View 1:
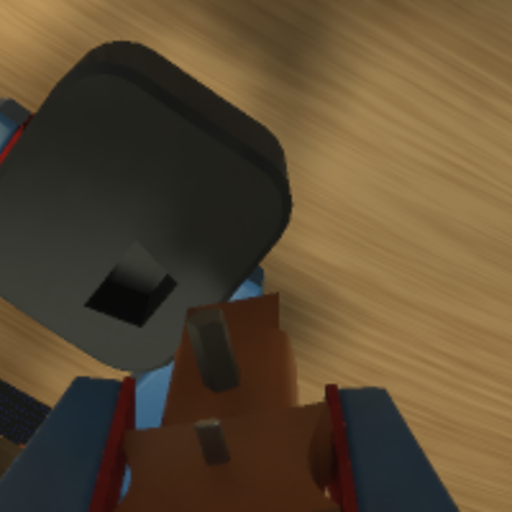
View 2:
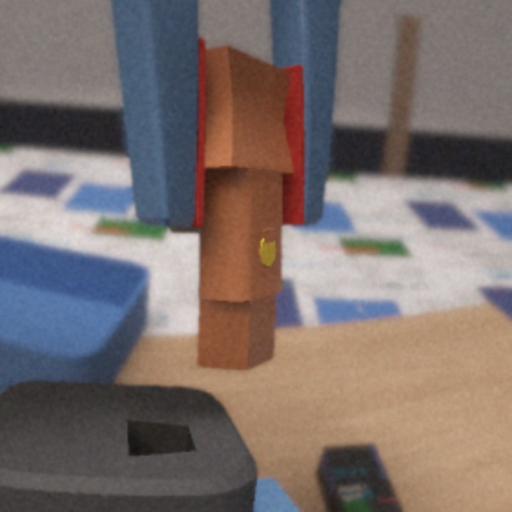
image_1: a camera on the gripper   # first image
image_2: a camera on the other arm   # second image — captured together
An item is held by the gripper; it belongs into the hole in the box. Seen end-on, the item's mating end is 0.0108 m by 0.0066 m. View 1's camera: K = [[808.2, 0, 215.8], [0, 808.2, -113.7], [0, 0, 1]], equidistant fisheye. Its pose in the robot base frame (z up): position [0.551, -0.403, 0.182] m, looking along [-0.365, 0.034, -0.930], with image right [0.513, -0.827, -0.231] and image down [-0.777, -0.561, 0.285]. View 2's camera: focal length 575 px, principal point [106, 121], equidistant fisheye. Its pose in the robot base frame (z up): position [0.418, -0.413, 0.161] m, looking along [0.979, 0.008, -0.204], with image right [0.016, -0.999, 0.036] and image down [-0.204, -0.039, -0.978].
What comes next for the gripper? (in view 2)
Roll the item 42° counterclockwise, as seen from its back end. Shift the item 9 mm left and 9 mm toward the camera. Then push it straight in.
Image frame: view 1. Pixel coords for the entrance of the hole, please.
[134, 290]
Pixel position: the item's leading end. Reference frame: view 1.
[238, 322]
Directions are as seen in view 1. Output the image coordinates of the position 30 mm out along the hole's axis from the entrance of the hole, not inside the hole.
[95, 428]
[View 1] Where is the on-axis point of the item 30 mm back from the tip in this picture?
[227, 480]
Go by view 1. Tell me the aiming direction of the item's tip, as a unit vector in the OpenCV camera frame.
[0.06, 0.03, 1.00]
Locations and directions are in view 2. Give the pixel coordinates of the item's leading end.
[239, 362]
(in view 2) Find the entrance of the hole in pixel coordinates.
[160, 437]
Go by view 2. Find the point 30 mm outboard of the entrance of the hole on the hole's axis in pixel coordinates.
[171, 194]
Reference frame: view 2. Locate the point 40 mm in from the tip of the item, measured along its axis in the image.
[238, 67]
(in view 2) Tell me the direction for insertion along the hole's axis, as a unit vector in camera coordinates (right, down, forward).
[-0.04, 0.99, -0.16]
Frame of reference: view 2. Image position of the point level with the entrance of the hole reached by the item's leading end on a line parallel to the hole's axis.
[235, 415]
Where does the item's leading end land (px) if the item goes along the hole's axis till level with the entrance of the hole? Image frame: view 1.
[239, 292]
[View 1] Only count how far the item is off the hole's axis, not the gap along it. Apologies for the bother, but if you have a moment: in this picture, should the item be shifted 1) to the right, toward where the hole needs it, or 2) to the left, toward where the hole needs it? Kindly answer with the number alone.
2
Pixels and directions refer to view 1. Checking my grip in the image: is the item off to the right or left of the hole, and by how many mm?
Right, 13 mm
